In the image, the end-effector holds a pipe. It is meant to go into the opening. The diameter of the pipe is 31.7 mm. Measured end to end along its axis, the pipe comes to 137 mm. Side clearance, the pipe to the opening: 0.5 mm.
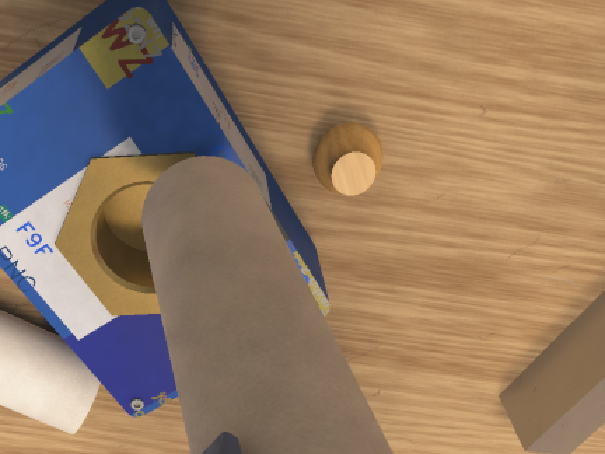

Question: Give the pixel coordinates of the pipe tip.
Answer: (203, 218)
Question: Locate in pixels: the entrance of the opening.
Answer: (150, 239)
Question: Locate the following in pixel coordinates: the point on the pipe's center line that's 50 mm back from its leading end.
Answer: (236, 311)
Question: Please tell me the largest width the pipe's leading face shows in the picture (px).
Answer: 124 px
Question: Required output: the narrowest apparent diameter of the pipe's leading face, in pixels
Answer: 116 px
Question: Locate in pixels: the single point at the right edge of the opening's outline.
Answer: (204, 241)
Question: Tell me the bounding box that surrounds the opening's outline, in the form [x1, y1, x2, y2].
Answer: [95, 186, 204, 289]
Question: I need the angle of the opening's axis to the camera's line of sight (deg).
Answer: 25 degrees
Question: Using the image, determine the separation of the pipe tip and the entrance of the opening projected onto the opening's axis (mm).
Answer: 31 mm
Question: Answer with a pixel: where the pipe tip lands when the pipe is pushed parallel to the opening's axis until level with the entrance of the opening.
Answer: (201, 172)
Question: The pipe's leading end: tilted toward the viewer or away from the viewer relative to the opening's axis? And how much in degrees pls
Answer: Away, 1 degree
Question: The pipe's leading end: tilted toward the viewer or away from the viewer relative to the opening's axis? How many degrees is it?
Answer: Away, 1 degree
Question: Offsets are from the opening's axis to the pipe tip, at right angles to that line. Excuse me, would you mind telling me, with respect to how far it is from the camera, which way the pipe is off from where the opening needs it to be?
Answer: Too near the camera
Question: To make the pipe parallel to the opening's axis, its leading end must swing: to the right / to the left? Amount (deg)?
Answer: Right, 7 degrees
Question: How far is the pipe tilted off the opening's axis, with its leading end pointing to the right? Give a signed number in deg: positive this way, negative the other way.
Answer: -7
